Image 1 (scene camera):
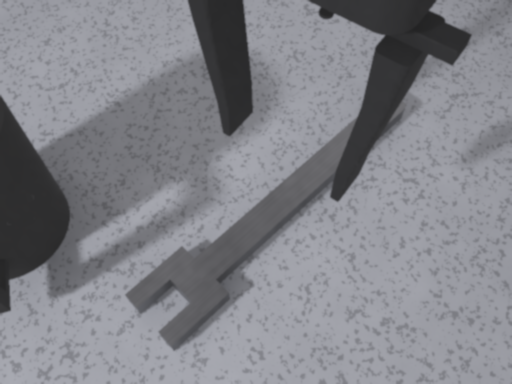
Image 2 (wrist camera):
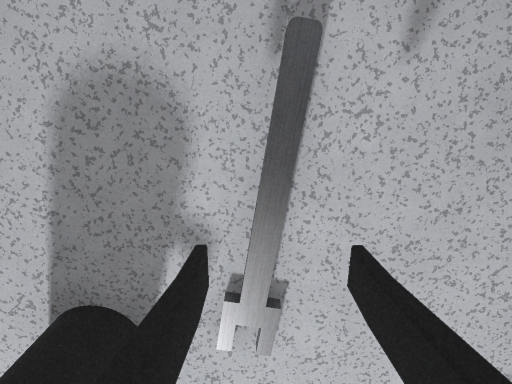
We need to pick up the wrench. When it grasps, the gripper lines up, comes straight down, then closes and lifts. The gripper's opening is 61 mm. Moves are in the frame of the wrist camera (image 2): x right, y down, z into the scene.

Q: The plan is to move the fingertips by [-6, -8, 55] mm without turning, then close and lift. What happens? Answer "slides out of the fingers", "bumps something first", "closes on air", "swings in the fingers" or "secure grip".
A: secure grip
